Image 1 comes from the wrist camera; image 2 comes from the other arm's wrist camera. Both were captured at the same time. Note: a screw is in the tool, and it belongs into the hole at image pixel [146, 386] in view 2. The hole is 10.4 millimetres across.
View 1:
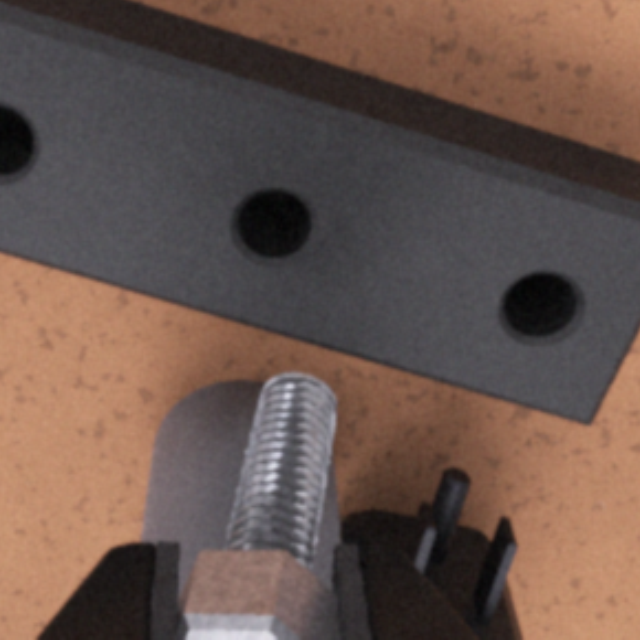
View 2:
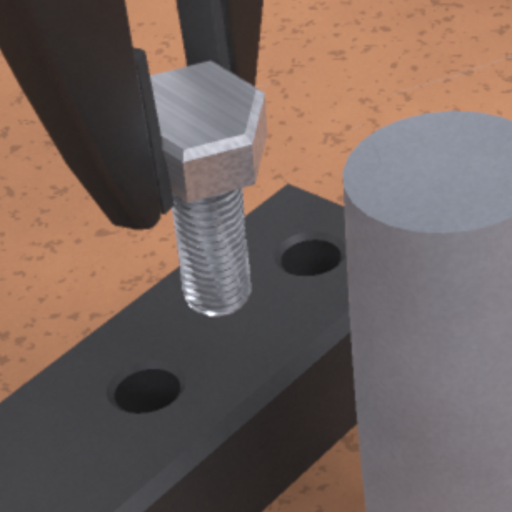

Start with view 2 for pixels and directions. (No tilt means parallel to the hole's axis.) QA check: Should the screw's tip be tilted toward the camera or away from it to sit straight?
The tip should be tilted 14° toward the camera.
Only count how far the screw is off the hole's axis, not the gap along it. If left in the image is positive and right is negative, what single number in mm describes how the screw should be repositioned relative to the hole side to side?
+13.7 mm
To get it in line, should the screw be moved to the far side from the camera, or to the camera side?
To the far side from the camera, 5.5 mm.
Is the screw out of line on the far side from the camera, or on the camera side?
On the camera side, 5.5 mm.
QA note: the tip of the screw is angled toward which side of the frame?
Left
